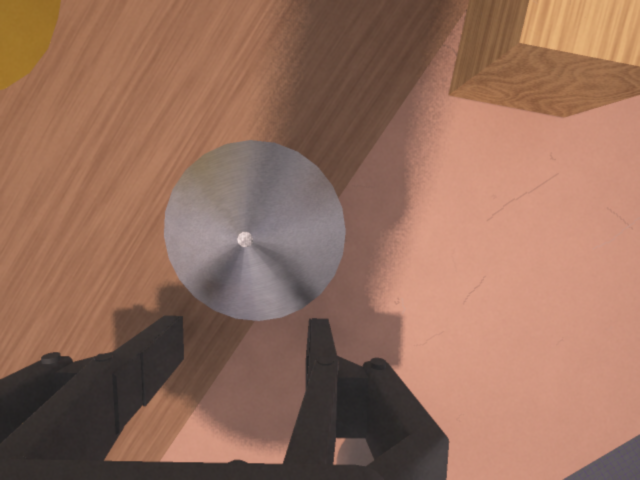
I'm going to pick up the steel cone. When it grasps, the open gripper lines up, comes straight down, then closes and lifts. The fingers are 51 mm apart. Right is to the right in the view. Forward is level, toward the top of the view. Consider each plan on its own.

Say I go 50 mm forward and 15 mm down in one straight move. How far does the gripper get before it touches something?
About 12 mm

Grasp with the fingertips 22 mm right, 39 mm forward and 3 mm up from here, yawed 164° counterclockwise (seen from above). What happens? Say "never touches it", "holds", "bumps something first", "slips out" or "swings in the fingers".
bumps something first
